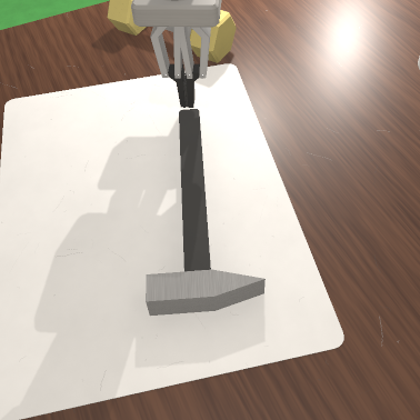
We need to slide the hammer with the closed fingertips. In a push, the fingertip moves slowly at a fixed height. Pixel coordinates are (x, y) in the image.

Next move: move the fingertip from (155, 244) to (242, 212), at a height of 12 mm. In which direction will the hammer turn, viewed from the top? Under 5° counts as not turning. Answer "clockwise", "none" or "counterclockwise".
clockwise
